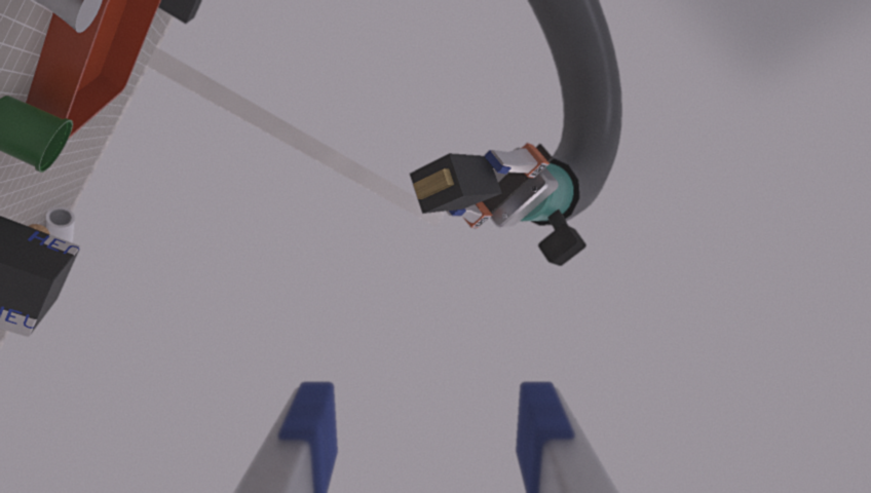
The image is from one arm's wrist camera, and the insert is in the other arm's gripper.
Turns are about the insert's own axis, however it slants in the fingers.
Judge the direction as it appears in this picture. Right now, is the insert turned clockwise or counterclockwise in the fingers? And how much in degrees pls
20.8° clockwise
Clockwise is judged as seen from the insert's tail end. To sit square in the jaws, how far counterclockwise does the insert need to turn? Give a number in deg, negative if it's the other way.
-20.8
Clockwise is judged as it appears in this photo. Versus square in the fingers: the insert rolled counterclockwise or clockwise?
Clockwise
